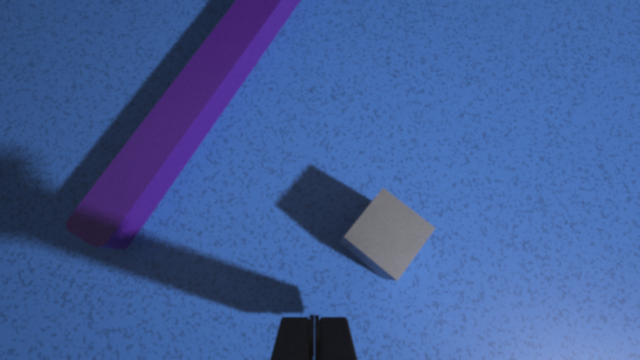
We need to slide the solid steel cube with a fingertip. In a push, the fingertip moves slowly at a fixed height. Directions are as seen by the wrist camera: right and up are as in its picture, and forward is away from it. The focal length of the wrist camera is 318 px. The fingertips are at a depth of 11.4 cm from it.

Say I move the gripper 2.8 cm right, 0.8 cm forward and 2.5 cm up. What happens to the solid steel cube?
It slides, and turns counterclockwise by about 40° (seen from above).
